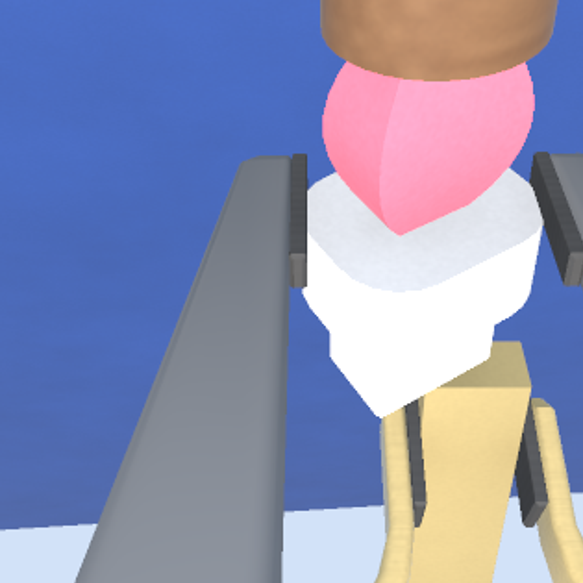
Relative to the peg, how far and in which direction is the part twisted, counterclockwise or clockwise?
It's twisted 32° counterclockwise.
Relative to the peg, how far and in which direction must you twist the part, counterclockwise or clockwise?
Twist it 32° clockwise.
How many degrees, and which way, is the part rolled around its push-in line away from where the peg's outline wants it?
32° counterclockwise.
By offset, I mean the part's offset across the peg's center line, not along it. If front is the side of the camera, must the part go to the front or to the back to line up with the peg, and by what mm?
To the back, 2 mm.
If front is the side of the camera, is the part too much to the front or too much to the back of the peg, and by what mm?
Too much to the front, 2 mm.
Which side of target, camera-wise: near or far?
Near.
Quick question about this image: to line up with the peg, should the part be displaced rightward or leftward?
It should be displaced rightward.
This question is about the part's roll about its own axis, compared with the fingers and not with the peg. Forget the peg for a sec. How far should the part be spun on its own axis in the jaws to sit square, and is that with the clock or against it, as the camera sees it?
32 degrees with the clock
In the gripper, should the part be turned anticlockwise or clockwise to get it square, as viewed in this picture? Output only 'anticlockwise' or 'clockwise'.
clockwise
